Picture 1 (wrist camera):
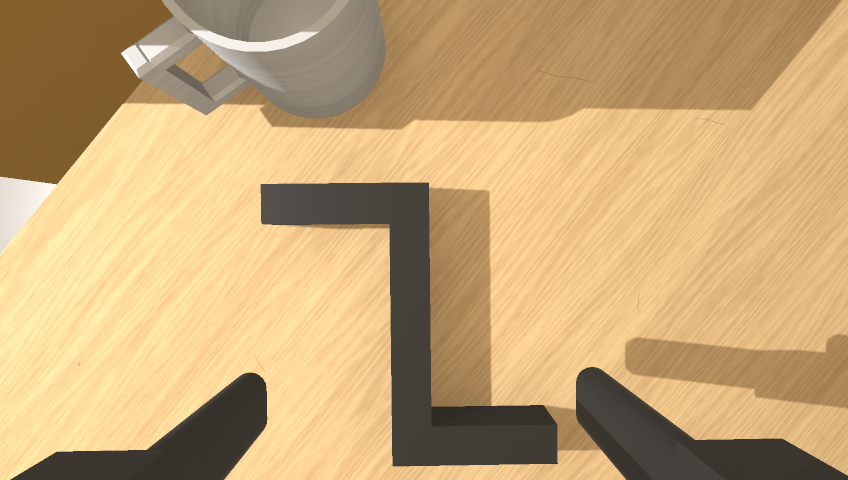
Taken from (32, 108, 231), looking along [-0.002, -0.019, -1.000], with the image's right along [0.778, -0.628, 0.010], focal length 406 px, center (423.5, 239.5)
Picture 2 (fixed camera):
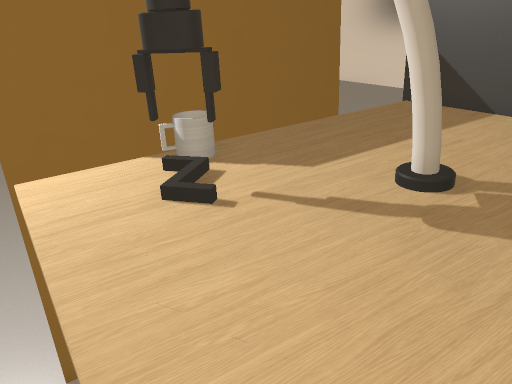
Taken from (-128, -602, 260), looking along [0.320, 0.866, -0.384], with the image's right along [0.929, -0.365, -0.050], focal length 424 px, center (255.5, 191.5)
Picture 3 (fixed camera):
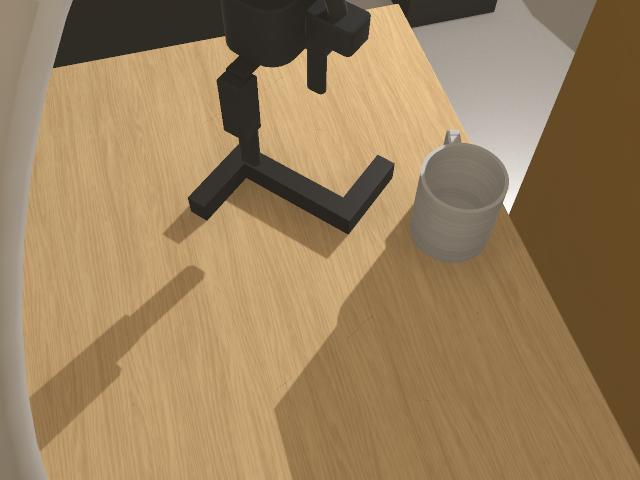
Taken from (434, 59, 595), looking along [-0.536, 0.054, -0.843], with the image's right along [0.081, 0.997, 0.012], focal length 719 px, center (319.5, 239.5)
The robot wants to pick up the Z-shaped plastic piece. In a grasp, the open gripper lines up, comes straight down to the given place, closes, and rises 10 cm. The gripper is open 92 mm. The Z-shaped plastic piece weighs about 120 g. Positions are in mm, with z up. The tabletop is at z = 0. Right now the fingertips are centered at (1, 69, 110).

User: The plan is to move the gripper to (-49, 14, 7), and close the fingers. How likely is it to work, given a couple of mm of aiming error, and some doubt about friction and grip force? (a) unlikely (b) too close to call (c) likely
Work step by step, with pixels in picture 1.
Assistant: Open fingertips: (331, 456) and (495, 453)
Their height above the table: 7 mm
Way in: a finger hits the Z-shaped plastic piece at (517, 463).
Answer: a
